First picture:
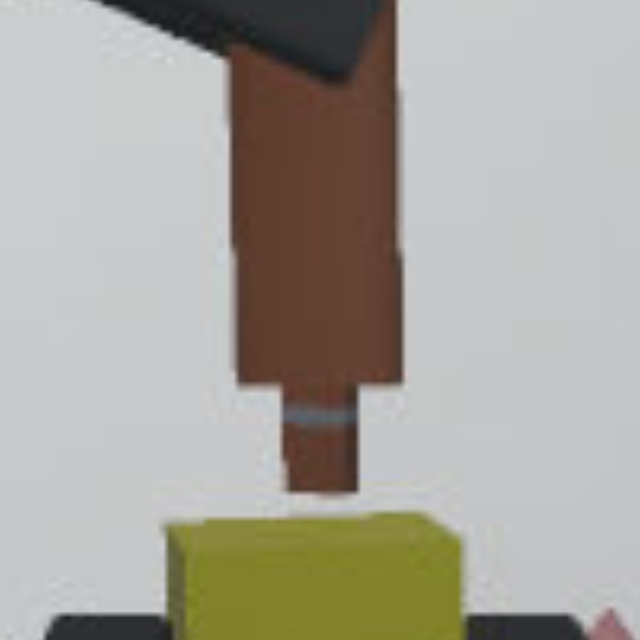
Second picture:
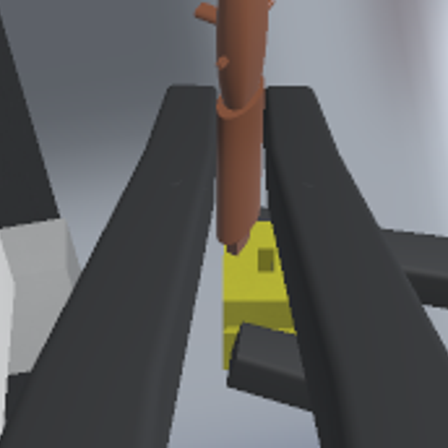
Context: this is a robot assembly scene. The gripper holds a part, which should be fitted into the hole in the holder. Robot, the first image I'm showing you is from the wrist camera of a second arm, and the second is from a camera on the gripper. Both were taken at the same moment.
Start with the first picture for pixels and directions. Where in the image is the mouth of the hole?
[308, 530]

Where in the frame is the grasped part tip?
[321, 492]

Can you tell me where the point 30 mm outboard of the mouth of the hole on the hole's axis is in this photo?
[298, 66]

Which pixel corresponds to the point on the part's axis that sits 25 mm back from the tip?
[313, 117]

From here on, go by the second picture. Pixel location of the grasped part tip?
[237, 246]

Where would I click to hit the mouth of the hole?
[266, 259]

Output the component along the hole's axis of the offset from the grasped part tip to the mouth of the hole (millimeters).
1.9 mm

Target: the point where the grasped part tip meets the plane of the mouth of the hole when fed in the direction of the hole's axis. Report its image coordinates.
[237, 252]

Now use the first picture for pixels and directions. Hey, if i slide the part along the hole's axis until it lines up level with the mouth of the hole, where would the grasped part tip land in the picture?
[322, 520]

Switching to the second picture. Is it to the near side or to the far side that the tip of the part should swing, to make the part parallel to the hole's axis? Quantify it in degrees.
0°

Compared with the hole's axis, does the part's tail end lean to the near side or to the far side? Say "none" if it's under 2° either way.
none

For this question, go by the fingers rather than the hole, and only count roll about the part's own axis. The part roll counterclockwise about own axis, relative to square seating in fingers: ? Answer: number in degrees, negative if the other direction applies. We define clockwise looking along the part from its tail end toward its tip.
-29

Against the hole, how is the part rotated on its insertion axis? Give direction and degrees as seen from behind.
Clockwise 29°

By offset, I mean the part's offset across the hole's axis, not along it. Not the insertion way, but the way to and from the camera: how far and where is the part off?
1.4 mm too far from the camera

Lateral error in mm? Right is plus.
-5.2 mm
